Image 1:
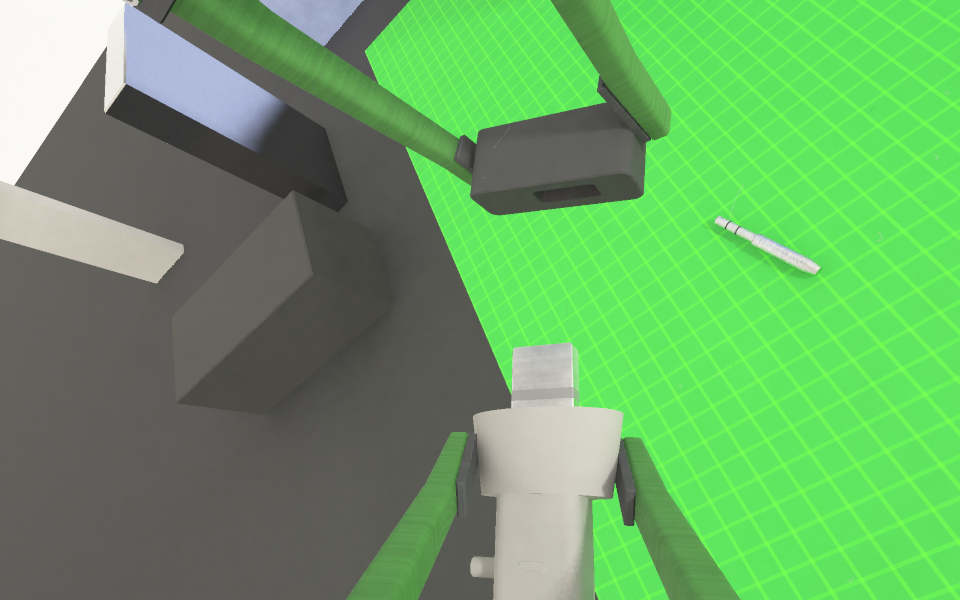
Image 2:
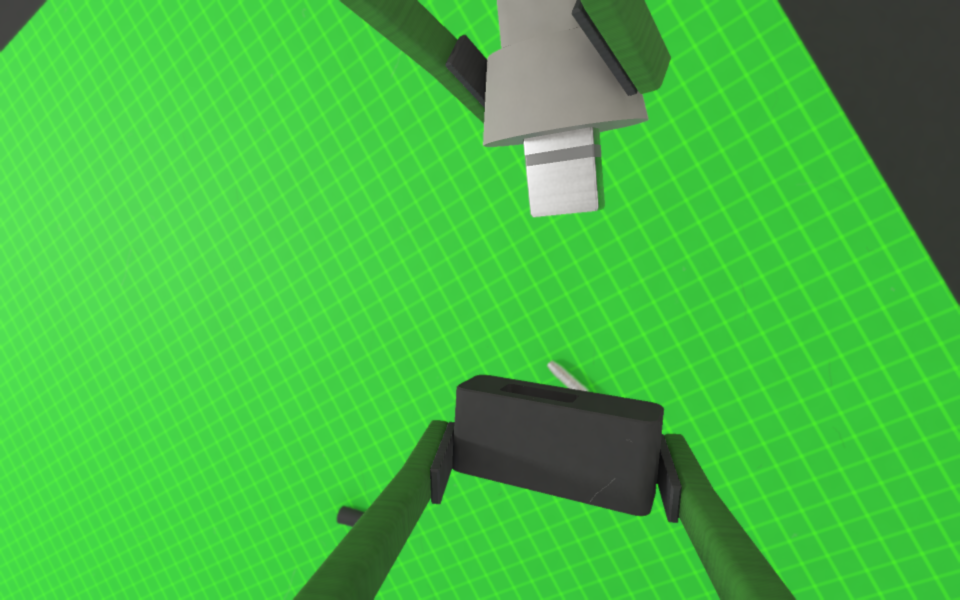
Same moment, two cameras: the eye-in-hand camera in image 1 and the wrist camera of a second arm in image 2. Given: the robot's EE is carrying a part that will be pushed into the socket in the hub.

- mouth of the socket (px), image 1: (566, 193)
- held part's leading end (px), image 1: (545, 348)
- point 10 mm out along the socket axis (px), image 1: (563, 226)
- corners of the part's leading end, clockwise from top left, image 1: (513, 347), (571, 342), (576, 348), (521, 353)
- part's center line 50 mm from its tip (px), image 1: (544, 550)
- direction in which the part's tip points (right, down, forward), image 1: [0.05, -0.92, 0.39]
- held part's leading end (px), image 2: (567, 213)
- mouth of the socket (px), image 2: (539, 392)
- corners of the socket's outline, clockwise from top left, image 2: (498, 390), (509, 383), (579, 395), (572, 403)
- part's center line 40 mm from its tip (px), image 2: (552, 35)
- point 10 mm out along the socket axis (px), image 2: (541, 353)
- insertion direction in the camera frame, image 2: [-0.06, 0.99, 0.12]
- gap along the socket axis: 44 mm
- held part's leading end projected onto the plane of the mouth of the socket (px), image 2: (553, 393)
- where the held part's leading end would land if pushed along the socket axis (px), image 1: (558, 197)

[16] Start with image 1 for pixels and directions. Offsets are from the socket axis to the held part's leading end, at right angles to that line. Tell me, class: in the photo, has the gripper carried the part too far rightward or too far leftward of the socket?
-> It has carried it too far leftward.

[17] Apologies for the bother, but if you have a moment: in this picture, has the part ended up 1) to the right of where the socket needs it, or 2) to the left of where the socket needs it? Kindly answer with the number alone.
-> 2

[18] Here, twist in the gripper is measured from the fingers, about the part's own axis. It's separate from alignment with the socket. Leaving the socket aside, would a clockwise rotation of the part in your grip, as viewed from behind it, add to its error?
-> No

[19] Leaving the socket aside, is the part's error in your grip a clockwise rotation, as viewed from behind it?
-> No

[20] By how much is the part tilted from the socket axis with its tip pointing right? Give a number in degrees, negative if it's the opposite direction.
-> -4.6

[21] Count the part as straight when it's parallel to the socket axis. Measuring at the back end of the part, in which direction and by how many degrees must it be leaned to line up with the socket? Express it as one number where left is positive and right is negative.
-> +4.6°

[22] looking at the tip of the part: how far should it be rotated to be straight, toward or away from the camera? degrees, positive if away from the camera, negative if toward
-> -8.9°

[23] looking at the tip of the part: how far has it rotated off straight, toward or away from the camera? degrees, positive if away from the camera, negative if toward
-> +8.9°

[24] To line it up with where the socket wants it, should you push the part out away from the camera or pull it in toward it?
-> Pull in

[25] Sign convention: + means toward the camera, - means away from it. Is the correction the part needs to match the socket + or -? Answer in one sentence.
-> The correction is +.

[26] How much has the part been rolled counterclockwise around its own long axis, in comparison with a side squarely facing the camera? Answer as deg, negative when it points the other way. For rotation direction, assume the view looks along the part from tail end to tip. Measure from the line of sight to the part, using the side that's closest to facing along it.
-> 18.0

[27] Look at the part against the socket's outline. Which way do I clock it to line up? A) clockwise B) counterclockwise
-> B
